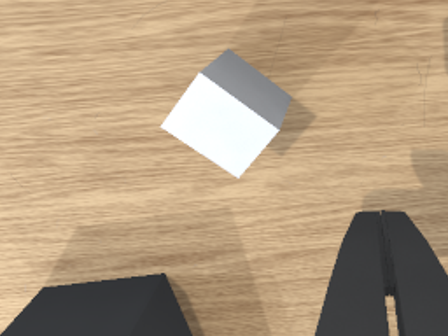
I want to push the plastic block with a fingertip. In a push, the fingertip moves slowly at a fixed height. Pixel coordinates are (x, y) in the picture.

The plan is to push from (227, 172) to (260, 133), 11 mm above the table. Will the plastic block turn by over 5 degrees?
Yes
